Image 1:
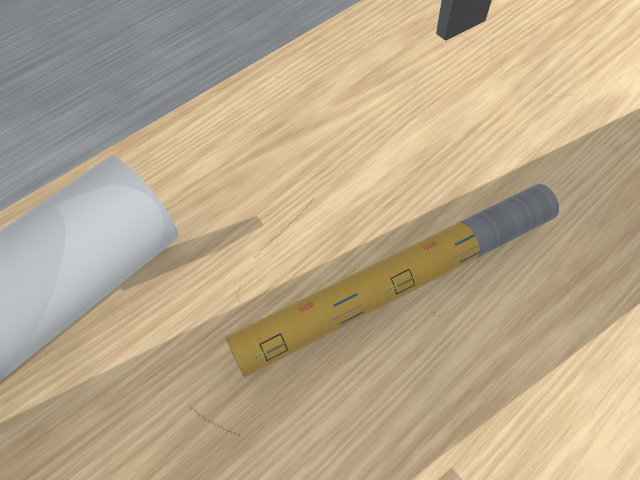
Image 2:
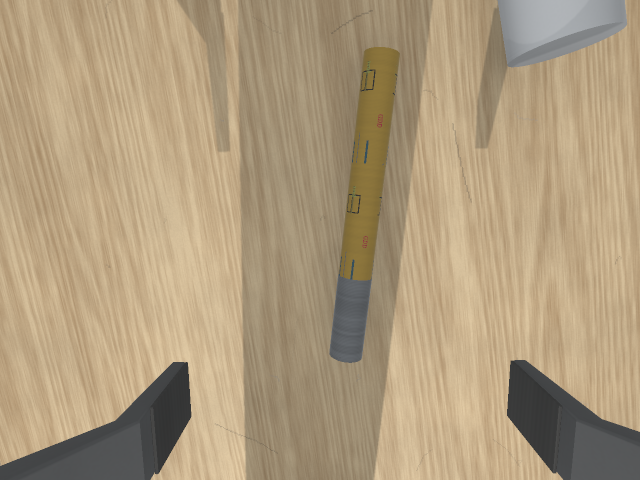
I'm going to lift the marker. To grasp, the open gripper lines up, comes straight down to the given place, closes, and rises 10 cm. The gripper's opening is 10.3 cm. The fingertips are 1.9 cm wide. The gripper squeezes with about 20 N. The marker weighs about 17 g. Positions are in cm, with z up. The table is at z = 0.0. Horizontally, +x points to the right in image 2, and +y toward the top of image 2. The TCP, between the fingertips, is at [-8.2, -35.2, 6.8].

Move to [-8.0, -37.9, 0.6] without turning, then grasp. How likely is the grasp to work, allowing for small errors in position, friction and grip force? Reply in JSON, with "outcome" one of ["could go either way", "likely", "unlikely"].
{"outcome": "unlikely"}

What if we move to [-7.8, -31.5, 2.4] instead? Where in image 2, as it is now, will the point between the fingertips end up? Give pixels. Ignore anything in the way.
[351, 251]

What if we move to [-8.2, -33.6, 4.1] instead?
[344, 312]

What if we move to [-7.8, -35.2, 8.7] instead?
[368, 426]

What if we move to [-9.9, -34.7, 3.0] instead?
[302, 329]
